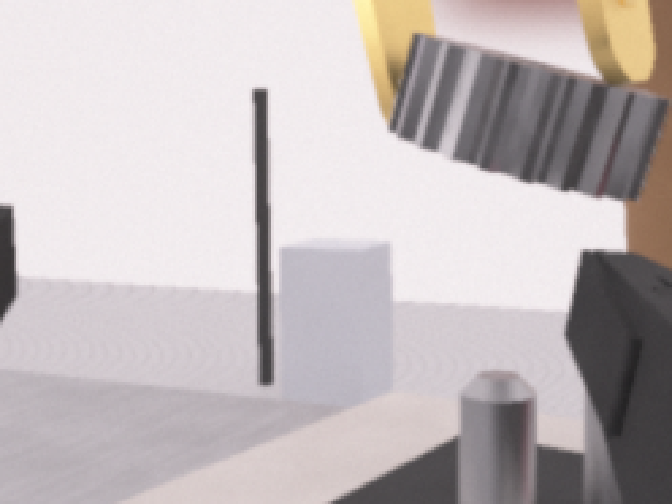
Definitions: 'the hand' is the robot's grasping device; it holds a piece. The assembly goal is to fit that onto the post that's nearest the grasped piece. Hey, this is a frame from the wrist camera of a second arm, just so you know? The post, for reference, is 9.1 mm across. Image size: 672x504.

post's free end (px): (498, 375)
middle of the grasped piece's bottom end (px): (512, 161)
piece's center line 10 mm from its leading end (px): (537, 77)
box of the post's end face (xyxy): [476, 370, 519, 380]
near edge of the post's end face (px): (497, 380)
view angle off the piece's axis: 83°
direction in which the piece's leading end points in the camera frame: [-0.24, 0.94, 0.26]
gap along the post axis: 25 mm
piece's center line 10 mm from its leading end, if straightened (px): (513, 74)
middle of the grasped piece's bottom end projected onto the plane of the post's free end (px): (510, 370)

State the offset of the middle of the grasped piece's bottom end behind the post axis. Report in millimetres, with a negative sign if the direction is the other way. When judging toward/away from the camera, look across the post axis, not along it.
3

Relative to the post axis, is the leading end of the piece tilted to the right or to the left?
left

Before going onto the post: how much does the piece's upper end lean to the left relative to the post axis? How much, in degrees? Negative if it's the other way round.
-16

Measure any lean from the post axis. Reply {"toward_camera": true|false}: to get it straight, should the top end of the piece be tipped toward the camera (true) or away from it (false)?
{"toward_camera": false}
